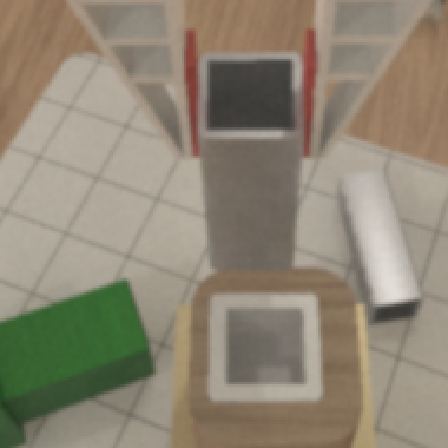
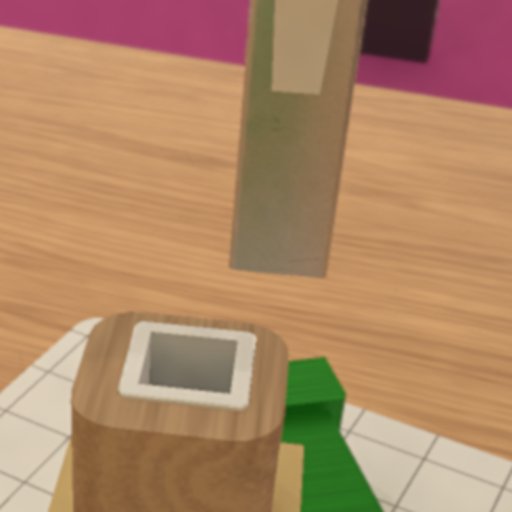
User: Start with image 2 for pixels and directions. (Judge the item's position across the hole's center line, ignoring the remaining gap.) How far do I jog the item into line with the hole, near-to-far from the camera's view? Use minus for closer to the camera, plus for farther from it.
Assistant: -3 mm

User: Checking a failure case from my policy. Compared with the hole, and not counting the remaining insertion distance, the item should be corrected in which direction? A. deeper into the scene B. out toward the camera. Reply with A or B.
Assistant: B

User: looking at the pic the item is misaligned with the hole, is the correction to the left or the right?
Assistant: to the left
